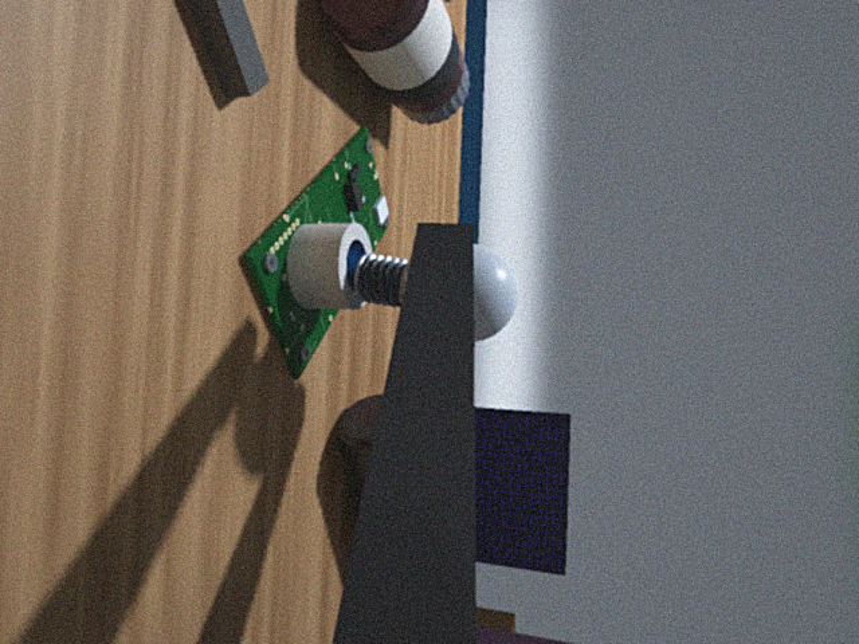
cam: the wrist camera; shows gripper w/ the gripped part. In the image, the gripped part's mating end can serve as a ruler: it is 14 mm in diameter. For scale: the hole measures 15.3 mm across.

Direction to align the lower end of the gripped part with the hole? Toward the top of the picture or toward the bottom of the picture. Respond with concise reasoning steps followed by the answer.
Leading end at (363, 277), hole at (357, 266)
Gap along the axis ≈ 2.2 mm
Pushed straight in, it lands at (356, 277)
Its miss has a component of 10.9 px toward the bottom of the picture
Scale that way ≈ 3.6 px/mm
Offset = 10.9 / 3.6 = 3.0 mm
Final answer: up
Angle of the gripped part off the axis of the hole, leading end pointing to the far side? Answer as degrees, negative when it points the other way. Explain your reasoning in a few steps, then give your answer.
If it were straight, the gripped part would be seen about 67° from end-on
It's seen about 68° from end-on
Its tail end leans 68 - 67 = 1° to the far side, so its leading end points to the near side
Final answer: -1
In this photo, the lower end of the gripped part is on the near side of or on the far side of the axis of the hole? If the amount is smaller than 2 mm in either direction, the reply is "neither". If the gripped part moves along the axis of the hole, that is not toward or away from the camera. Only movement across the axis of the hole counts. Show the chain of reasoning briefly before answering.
Leading end at (363, 277), hole at (357, 266)
Gap along the axis ≈ 2.2 mm
Pushed straight in, it lands at (356, 277)
Its miss has a component of 1.3 px to the near side
Scale that way ≈ 1.43 px/mm
Offset = 1.3 / 1.43 = 0.9 mm
Final answer: neither
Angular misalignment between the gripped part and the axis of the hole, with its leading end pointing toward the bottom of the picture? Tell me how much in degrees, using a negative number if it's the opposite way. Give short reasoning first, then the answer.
Leading end at (363, 277)
30 mm back along its center line: (468, 293)
If it were straight, that would be at (469, 278)
The difference has a component of 15.0 px toward the bottom of the picture
At about 3.81 px/mm, that's 15.0 / 3.81 = 3.9 mm
Its tail end leans asin(3.9 / 30) = 7° that way, so its leading end points toward the top of the picture
Final answer: -7
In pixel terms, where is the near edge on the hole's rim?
(345, 266)
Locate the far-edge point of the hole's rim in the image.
(367, 267)
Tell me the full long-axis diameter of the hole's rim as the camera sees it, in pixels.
55 px
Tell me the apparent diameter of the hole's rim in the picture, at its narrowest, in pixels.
22 px
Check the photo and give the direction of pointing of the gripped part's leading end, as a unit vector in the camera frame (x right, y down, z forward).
[-0.96, -0.16, 0.25]
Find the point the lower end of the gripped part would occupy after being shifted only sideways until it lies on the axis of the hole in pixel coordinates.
(364, 266)
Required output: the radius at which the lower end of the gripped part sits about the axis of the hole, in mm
3.2 mm
